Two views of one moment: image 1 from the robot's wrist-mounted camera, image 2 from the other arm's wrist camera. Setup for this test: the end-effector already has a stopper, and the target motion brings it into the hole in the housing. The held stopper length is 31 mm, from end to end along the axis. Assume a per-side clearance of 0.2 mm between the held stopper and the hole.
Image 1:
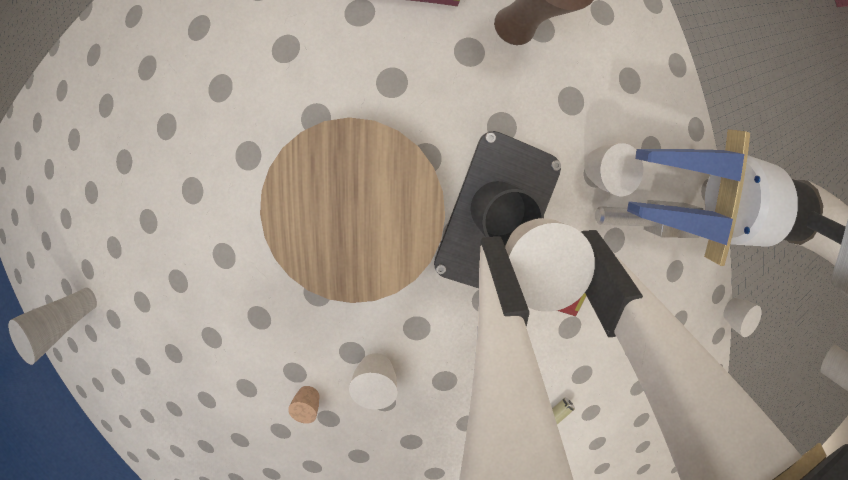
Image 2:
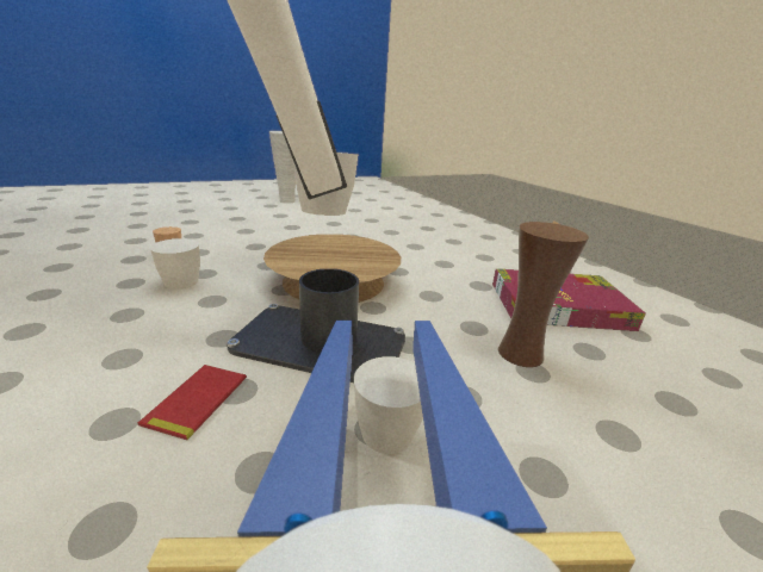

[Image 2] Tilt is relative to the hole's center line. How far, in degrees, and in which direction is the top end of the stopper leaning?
3° to the right
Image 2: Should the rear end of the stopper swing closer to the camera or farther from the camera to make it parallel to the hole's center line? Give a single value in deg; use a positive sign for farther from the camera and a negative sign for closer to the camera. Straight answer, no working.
-6
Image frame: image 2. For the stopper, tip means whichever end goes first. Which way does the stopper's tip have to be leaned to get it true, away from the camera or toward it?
Away
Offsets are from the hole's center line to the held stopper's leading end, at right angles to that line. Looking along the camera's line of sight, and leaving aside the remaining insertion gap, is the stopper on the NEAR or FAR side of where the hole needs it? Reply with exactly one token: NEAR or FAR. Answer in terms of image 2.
FAR
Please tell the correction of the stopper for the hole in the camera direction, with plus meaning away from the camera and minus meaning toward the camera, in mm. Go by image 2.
-2 mm
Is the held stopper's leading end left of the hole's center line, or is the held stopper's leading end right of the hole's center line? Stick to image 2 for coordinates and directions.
left
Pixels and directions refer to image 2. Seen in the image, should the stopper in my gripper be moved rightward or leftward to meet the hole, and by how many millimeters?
Rightward, 3 mm
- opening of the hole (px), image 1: (514,221)
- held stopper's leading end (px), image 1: (533,247)
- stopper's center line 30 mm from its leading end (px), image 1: (551,268)
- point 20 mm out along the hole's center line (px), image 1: (525,229)
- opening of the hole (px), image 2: (329,280)
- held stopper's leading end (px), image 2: (323,211)
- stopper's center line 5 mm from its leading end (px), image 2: (324,202)
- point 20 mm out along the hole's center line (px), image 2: (329,247)
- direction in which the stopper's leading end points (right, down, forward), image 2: [-0.09, 0.94, 0.32]
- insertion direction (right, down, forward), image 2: [-0.06, 0.90, 0.43]
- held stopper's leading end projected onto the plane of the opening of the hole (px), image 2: (324,278)
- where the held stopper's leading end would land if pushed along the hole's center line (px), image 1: (509,227)
